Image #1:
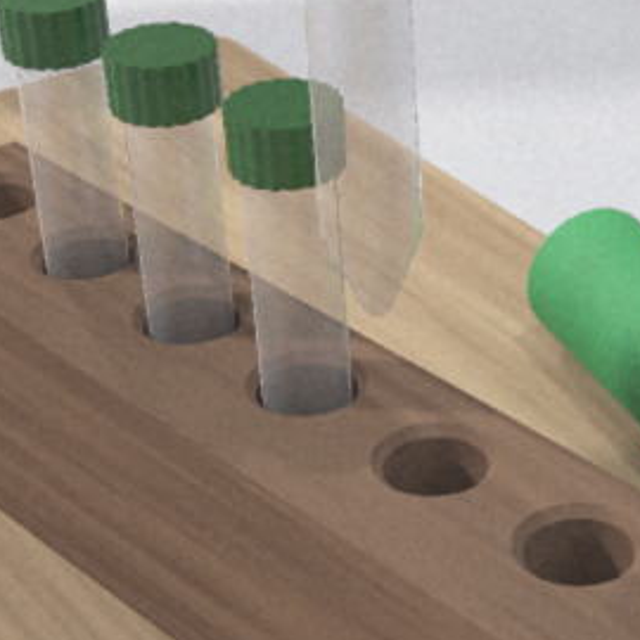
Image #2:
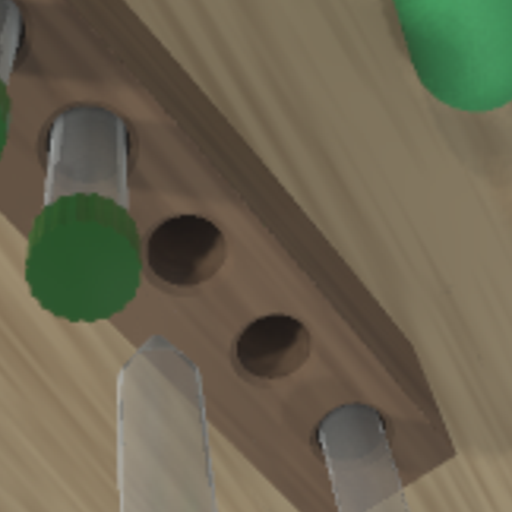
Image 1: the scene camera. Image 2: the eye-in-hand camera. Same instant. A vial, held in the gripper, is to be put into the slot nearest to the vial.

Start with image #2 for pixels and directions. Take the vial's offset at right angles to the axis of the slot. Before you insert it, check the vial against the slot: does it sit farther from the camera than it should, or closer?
Farther
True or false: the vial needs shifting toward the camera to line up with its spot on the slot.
True
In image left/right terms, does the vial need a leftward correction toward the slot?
No
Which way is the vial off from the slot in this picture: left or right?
left
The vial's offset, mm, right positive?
-7 mm
